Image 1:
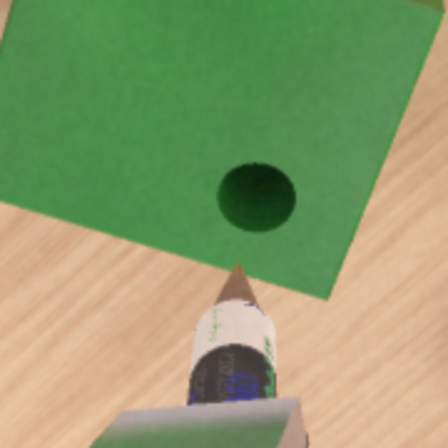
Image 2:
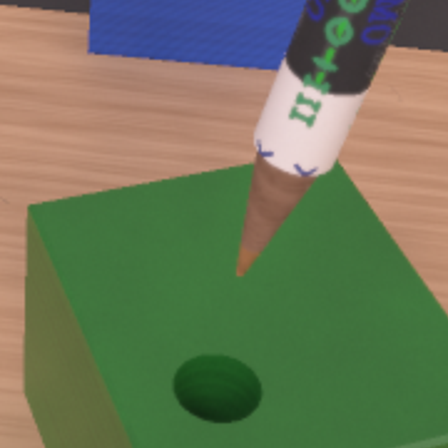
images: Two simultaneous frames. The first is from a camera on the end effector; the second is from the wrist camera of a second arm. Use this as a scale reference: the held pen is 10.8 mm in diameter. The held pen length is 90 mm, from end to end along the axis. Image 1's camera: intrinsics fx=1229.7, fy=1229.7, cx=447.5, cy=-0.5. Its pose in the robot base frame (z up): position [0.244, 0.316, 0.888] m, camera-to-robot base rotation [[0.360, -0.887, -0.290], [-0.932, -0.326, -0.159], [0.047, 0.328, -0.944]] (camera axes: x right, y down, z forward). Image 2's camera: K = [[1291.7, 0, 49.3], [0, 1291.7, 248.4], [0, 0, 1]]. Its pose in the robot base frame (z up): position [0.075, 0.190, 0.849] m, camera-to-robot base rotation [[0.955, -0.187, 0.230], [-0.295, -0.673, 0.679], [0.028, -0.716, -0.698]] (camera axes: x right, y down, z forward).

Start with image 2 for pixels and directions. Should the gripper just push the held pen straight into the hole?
No. Tilt the held pen's tail end 9° left and 2° towards the camera, pivoting on its leading end. Then guide it straight in.
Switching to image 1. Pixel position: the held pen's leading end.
(237, 267)
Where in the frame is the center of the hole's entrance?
(256, 197)
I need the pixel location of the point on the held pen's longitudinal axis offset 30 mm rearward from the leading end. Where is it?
(234, 360)
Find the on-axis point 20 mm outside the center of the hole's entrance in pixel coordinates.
(243, 259)
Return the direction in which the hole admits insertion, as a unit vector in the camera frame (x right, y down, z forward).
[-0.05, -0.33, 0.94]
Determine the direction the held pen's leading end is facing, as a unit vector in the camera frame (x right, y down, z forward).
[-0.15, -0.19, 0.97]
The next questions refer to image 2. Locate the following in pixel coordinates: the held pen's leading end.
(239, 273)
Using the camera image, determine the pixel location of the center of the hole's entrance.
(217, 387)
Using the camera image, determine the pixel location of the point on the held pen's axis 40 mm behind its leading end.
(339, 41)
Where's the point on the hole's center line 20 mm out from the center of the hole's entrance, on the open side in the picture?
(234, 297)
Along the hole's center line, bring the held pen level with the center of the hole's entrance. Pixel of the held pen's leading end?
(219, 383)
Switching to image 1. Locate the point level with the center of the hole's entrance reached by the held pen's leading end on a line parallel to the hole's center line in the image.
(253, 193)
